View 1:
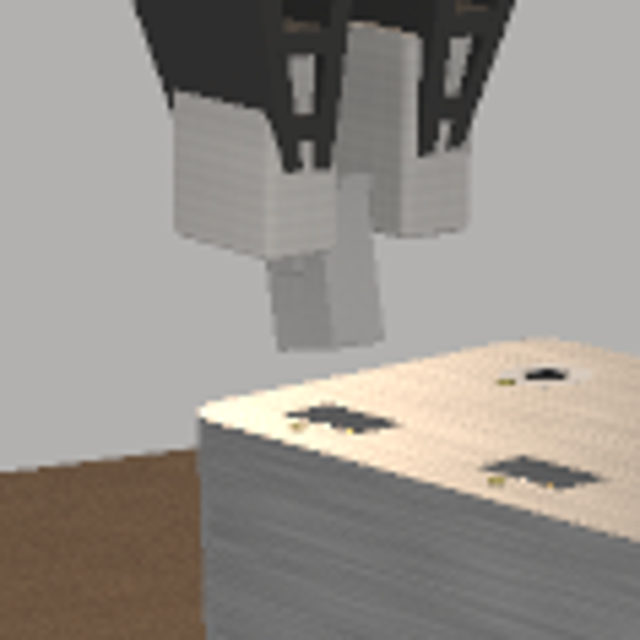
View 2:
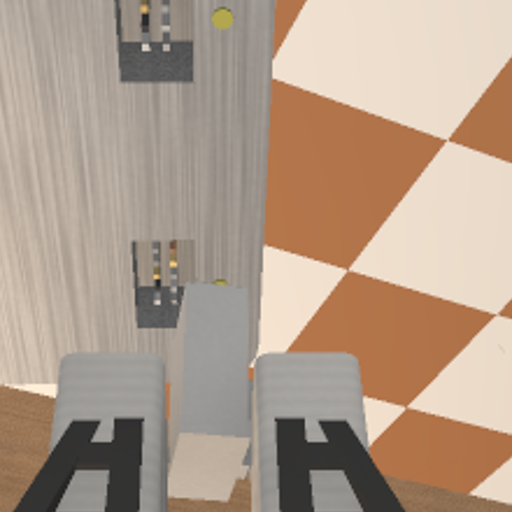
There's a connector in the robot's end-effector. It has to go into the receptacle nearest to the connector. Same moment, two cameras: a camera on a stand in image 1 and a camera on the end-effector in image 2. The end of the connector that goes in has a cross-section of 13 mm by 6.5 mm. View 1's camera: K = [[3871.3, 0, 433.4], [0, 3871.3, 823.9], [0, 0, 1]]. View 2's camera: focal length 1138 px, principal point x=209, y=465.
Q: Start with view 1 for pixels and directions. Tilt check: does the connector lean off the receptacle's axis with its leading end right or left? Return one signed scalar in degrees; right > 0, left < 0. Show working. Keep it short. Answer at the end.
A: Leading end at x=330, y=346
10 mm back along its center line: x=319, y=257
If it were straight, that would be at x=328, y=258
The difference has a component of 9.0 px left
At about 9.01 px/mm, that's 9.0 / 9.01 = 1.0 mm
Its back end leans asin(1.0 / 10) = 6° that way, so its leading end points right
Answer: 6
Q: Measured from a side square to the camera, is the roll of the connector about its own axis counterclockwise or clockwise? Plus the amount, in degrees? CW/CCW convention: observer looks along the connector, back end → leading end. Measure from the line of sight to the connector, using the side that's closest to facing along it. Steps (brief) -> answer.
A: Across its leading end, its midline runs from x=305, y=350 to x=355, y=343
Square to the camera, that would run from x=301, y=350 to x=359, y=343
So it's rolled about 30° counterclockwise
Answer: 30° counterclockwise
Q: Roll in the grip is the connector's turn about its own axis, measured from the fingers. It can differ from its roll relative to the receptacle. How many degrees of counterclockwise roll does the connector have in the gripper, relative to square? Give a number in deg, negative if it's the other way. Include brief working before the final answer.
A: Across its leading end, its midline runs from x=305, y=350 to x=355, y=343
Square in the fingers, that would run from x=308, y=350 to x=353, y=343
So it's rolled about 8° clockwise
Answer: -8
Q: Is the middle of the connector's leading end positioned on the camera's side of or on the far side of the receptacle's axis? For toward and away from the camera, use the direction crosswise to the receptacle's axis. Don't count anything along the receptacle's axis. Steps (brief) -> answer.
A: View 1: leading end at x=330, y=346, receptacle at x=342, y=419
View 2: leading end at x=208, y=317, receptacle at x=165, y=285
Let g be the gap along the axis, d the offset away from view 1's camera, and s the offset to the right in view 1
s ≈ -1.1 mm
In view 1 it looks 8.0 mm out along the axis: 0.97 g + 0.24 d = 8.0
In view 2 it looks 4.7 mm across the axis (right is positive): -0.6 d - 0.8 s = 4.7
Solving: g = 9.8 mm, d = -6.4 mm
Answer: Camera's side
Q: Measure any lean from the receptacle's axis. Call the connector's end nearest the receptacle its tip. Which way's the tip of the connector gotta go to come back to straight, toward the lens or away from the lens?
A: Away
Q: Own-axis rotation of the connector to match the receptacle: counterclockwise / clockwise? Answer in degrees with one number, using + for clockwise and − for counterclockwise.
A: -8
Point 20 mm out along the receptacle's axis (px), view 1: x=338, y=245
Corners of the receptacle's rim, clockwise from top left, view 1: x=279, y=414, x=329, y=403, x=405, y=424, x=356, y=434
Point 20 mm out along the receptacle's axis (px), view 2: x=163, y=414
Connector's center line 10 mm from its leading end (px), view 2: x=206, y=396
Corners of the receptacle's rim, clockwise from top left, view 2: x=131, y=240, x=195, y=240, x=196, y=327, x=137, y=328
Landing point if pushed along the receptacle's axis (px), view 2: x=206, y=257
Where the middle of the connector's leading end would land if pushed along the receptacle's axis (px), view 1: x=332, y=432
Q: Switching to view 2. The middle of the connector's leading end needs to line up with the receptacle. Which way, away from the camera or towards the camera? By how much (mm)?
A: 4.4 mm away
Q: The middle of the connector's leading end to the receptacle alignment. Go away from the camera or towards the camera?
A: Away
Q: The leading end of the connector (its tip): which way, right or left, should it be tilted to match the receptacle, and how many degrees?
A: Left, 2°
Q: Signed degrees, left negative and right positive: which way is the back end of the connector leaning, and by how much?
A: -2°
